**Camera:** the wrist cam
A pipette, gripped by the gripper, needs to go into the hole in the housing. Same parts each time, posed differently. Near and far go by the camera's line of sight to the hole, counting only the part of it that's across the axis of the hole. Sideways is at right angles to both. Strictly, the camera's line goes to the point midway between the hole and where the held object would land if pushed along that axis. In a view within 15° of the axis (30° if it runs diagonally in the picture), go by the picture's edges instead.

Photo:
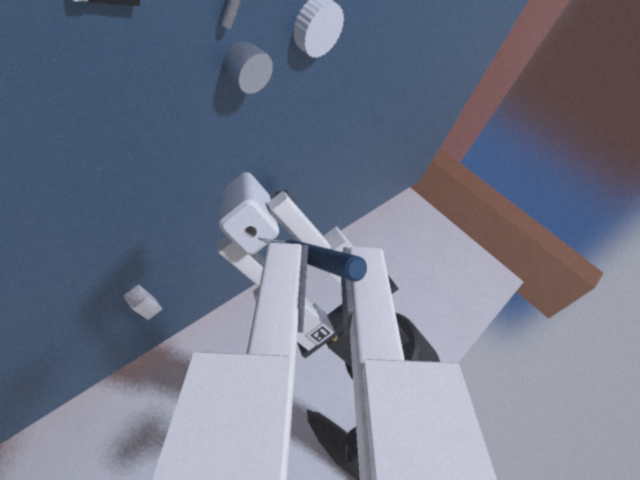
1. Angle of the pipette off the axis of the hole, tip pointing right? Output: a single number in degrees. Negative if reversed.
-14.3
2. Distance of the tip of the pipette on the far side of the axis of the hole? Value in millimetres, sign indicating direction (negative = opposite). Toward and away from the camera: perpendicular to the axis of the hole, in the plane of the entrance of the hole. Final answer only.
-0.9
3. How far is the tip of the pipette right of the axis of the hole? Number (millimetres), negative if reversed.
+4.0
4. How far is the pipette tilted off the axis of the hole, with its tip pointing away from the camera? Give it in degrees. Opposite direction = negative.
+15.9

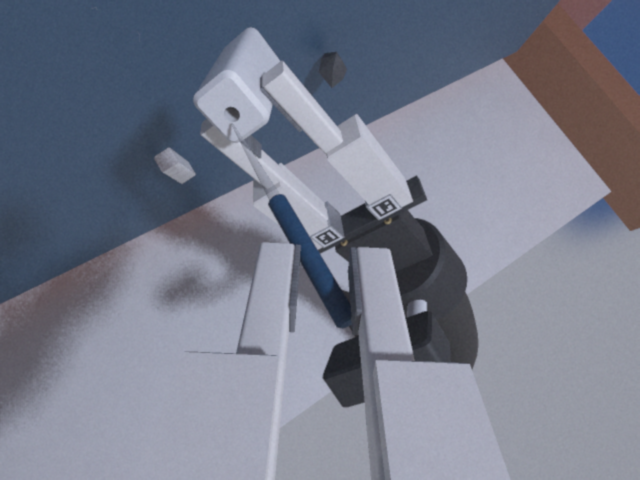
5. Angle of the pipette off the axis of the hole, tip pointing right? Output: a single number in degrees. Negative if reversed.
-31.7
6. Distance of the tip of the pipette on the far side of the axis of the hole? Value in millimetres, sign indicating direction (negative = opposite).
+3.5
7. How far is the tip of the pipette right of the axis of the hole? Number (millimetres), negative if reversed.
+1.5

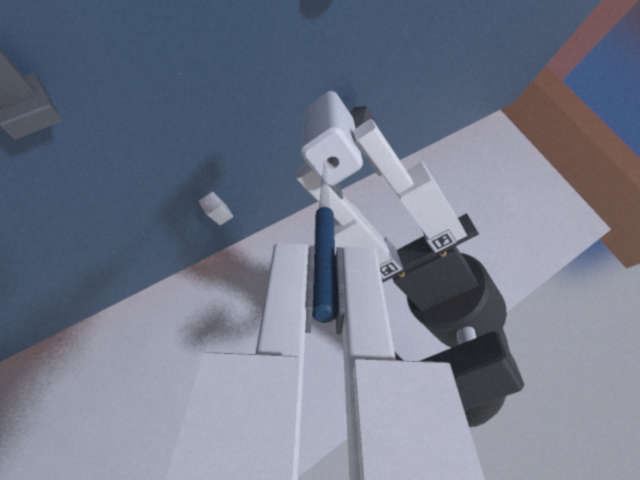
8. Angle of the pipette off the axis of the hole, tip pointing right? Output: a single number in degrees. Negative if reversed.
+0.9
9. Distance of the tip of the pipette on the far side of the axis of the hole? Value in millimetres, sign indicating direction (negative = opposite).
-3.3
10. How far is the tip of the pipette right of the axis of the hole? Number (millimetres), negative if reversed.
-4.3
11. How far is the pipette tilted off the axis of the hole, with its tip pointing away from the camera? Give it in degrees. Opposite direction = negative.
-0.4

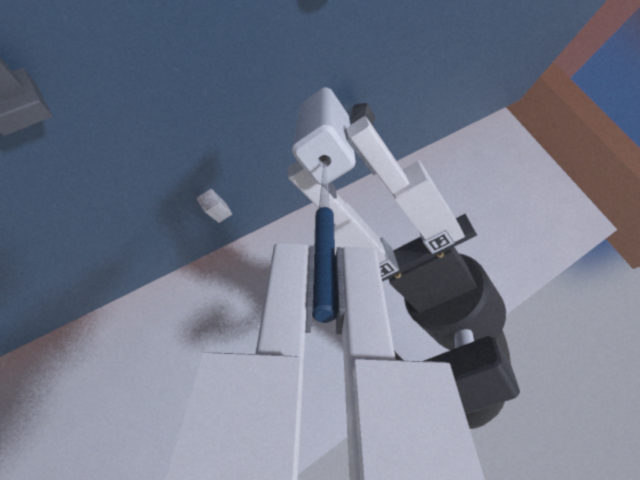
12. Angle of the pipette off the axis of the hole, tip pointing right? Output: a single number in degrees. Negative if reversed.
0.0
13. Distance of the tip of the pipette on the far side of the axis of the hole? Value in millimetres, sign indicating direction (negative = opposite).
0.0
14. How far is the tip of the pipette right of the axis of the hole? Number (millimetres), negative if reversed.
0.0
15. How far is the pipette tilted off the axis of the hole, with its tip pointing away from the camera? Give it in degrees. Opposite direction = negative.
0.0

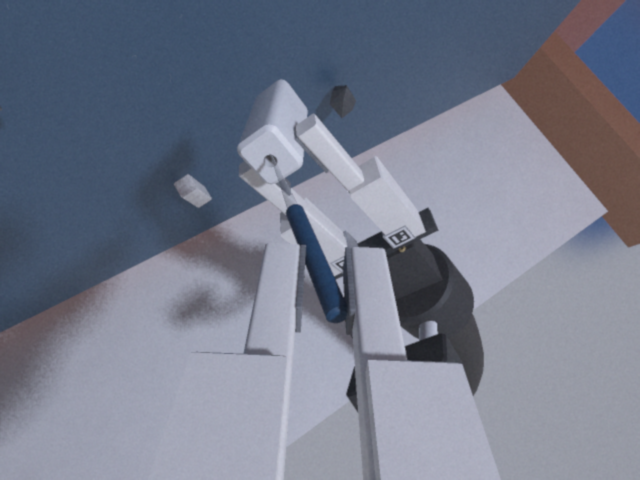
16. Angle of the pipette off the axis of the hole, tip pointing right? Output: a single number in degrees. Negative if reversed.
-16.8
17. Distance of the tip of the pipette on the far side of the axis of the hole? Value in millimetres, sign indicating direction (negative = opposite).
-3.9

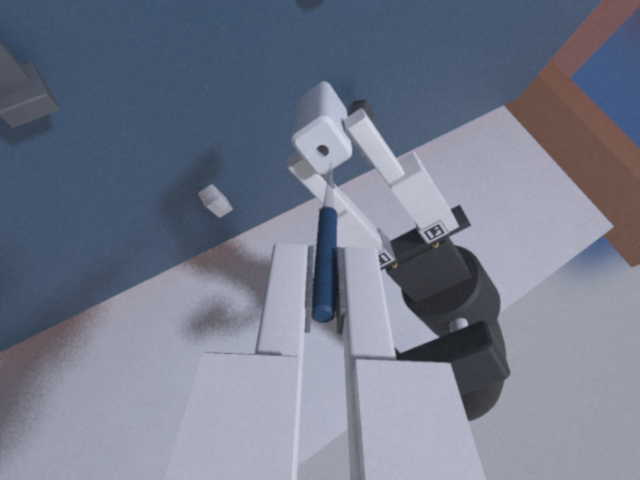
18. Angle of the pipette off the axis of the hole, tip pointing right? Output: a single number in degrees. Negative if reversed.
+2.1
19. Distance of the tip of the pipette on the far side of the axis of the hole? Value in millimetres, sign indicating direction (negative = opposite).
+0.8
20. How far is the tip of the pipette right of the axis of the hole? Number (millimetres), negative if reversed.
+4.4
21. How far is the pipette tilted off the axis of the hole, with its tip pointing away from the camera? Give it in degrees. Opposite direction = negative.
0.0

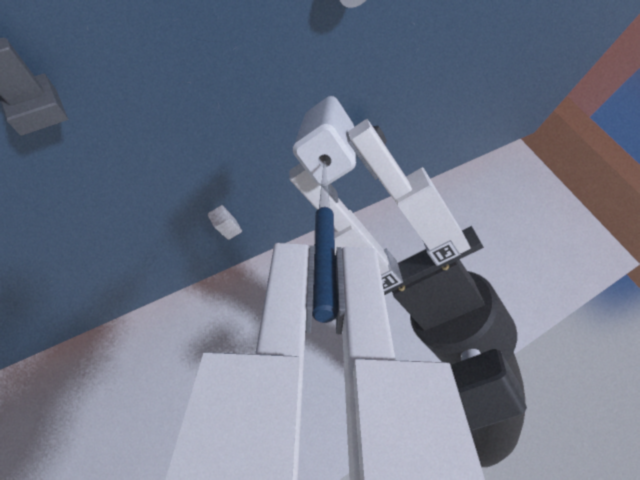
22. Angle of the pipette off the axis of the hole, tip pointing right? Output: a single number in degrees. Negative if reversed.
-3.5
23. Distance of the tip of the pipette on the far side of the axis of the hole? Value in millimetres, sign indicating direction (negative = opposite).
+0.1
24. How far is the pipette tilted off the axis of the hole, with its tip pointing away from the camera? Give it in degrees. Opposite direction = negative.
-4.4

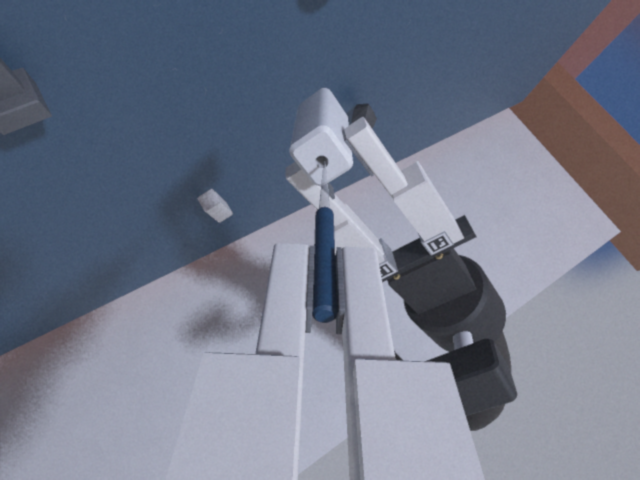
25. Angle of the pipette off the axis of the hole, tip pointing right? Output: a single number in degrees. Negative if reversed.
-0.5
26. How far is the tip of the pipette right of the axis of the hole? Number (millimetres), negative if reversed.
+1.4
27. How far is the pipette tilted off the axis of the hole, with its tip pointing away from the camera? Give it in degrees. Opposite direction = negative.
0.0
